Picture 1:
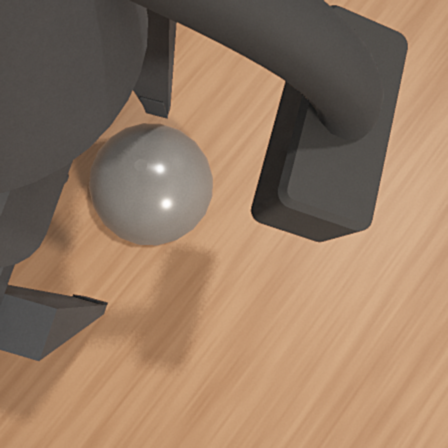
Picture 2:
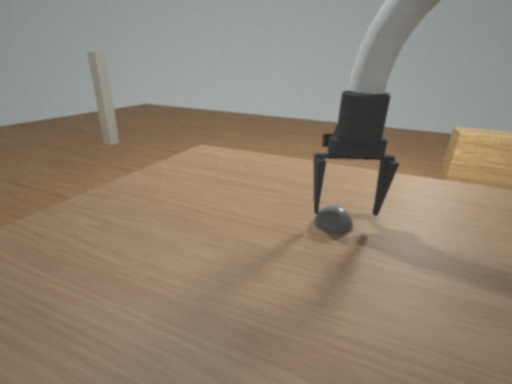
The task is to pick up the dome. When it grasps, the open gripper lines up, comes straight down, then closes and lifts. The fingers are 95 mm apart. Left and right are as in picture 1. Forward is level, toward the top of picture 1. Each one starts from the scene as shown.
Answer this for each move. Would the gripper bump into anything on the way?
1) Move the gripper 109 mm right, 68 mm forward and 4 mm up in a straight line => No
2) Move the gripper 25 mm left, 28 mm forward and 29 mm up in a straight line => No
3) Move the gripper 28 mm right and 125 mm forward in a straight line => Yes
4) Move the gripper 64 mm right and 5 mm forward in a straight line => No
